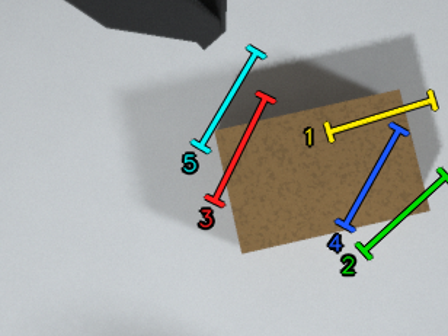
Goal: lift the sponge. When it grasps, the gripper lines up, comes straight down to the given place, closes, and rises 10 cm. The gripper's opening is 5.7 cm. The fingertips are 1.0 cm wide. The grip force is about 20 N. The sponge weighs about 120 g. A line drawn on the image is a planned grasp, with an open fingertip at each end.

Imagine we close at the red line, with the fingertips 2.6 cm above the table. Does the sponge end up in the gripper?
No.
